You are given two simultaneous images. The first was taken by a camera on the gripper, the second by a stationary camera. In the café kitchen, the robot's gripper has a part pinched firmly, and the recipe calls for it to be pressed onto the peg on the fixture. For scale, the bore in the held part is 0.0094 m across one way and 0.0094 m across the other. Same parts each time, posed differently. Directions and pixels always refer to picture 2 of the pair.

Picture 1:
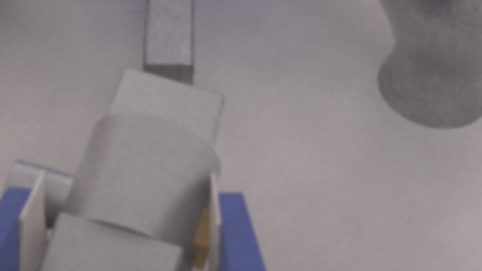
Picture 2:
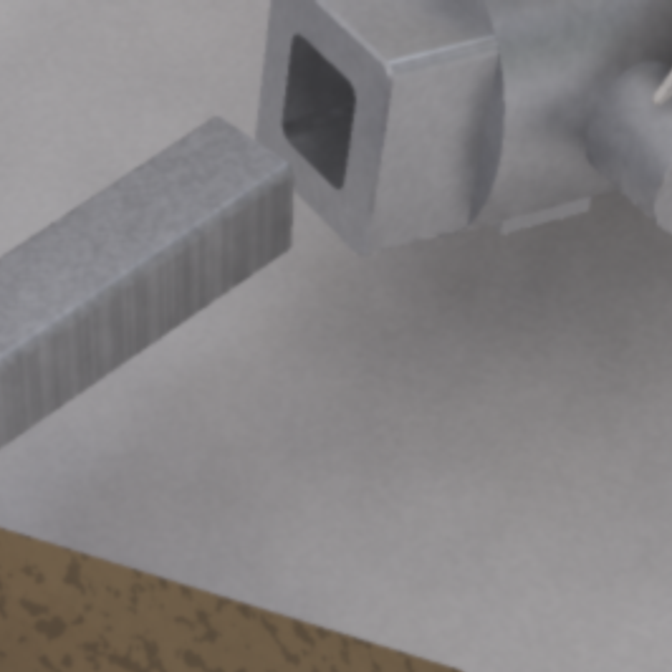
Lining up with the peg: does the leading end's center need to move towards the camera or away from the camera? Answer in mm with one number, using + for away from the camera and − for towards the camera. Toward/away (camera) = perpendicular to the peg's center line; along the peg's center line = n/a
+1.1
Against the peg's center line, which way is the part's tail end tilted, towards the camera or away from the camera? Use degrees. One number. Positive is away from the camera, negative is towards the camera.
-2

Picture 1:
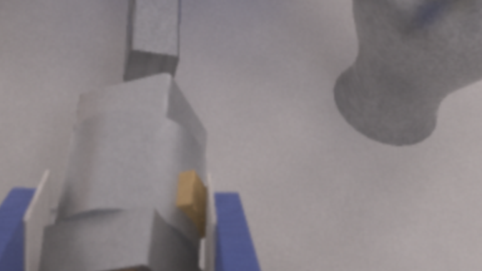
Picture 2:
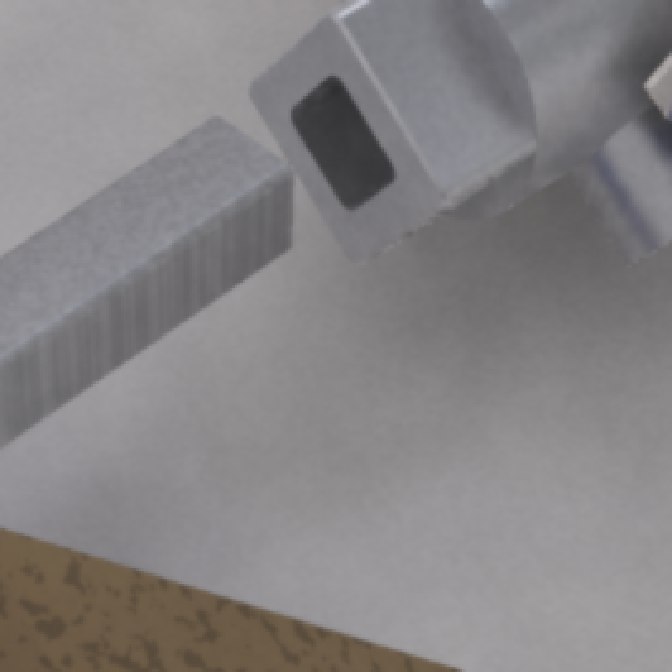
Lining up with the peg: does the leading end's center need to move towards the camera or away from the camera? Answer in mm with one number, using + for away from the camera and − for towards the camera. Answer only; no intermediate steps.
-0.8
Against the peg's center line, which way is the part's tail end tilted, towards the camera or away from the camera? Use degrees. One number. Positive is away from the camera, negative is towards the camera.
-2

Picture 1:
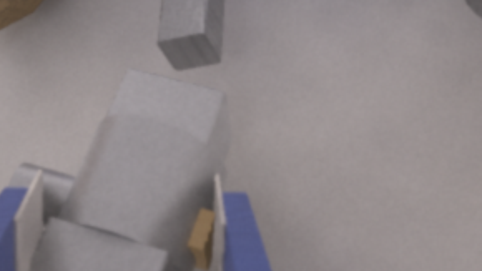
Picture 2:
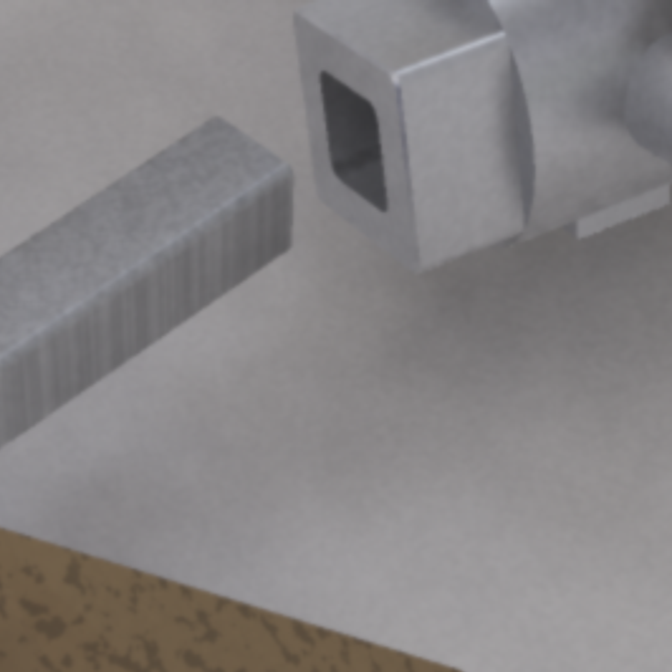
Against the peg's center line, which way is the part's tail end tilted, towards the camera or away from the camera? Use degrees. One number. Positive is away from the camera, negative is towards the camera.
-11
